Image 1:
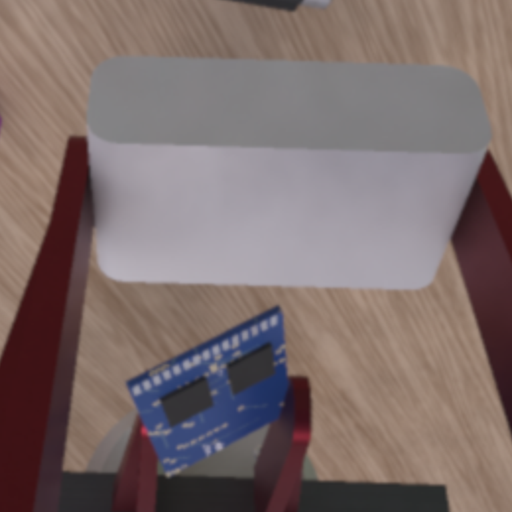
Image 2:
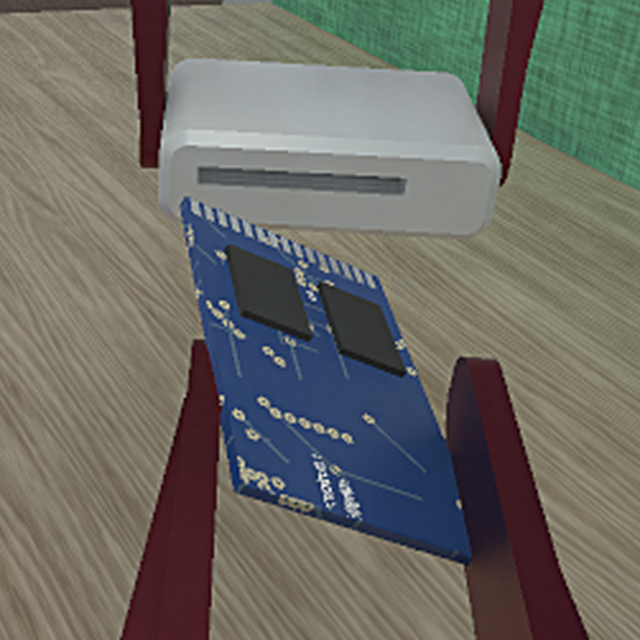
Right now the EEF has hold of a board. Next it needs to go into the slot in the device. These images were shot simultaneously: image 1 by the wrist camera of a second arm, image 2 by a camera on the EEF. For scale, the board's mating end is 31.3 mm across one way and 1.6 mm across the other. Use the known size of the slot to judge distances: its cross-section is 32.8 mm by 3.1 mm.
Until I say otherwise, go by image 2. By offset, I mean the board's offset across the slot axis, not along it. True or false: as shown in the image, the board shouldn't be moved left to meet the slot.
True

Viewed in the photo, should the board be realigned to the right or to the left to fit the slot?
Right

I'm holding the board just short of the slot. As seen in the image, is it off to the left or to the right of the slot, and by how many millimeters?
To the left, 3.7 mm

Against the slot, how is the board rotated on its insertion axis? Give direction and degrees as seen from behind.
Clockwise 26°

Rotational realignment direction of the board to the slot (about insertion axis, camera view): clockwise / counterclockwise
counterclockwise

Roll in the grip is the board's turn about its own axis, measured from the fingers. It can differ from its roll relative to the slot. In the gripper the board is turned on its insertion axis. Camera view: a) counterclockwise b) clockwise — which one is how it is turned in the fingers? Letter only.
b

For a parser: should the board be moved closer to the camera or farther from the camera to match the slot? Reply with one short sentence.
It should be moved farther from the camera.

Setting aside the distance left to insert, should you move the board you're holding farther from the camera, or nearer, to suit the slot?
Farther

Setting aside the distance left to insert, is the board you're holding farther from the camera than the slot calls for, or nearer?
Nearer

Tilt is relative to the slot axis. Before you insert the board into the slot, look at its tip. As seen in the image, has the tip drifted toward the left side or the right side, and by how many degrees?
The left side, 7 degrees

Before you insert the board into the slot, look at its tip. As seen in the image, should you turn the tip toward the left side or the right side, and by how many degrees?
The right side, 7 degrees

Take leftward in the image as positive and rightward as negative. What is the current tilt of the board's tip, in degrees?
7°

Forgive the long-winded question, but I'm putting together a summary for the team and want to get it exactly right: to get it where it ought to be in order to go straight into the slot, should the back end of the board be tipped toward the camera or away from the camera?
Toward
